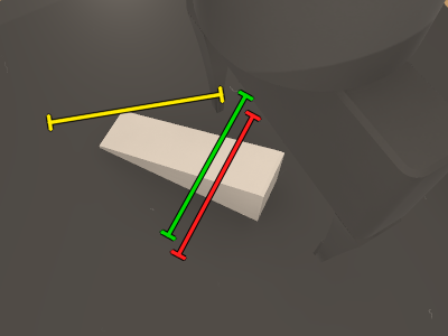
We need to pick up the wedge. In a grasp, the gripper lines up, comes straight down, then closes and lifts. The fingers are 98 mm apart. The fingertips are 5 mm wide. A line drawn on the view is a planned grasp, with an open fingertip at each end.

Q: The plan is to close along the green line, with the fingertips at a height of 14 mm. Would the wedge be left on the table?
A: No.
